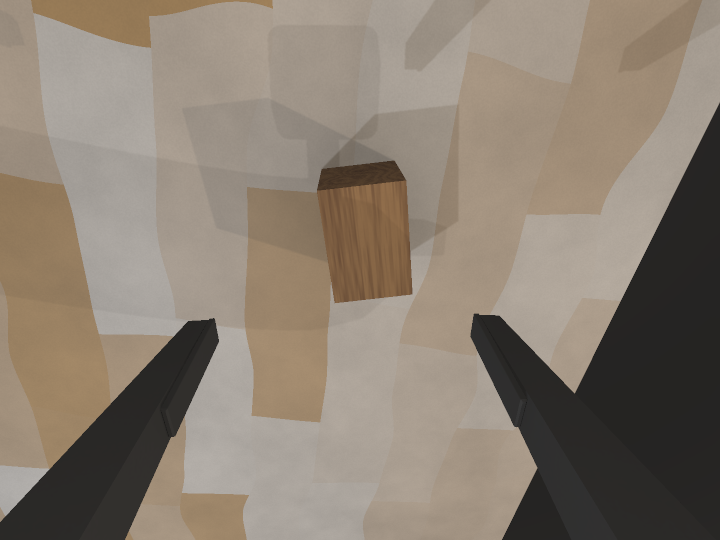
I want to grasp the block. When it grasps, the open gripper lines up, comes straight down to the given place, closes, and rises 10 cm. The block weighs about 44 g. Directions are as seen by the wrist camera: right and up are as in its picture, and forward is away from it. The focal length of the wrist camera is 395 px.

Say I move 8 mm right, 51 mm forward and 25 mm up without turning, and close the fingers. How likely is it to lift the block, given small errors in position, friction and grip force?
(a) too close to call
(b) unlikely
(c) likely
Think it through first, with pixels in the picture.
Open fingertips: (283, 249) and (456, 247)
Their height above the table: 46 mm
Way in: clear.
Between the pads: nothing. They close 6 mm short of it.
Answer: b
